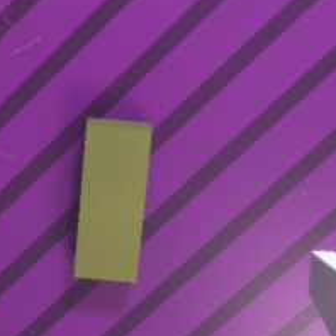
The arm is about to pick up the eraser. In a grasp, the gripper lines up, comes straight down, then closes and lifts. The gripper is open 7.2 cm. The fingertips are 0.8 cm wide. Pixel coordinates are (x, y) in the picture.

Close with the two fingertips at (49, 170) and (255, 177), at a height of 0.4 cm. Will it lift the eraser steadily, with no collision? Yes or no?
Yes
